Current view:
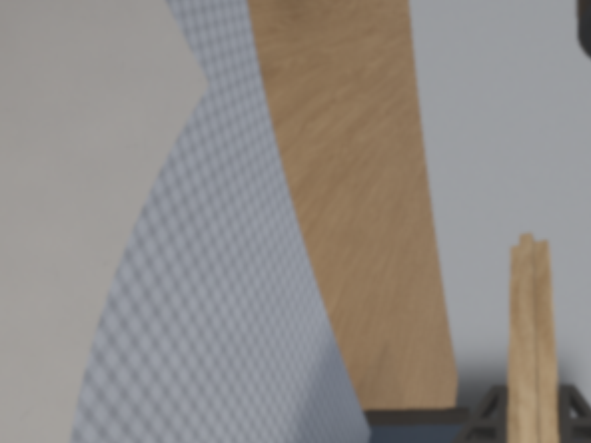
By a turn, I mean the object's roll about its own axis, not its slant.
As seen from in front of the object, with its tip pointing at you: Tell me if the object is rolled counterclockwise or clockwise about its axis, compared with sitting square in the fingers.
Clockwise

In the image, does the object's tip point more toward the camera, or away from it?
Away

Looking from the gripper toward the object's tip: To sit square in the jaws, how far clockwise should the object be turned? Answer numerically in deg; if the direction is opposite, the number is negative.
+13.7
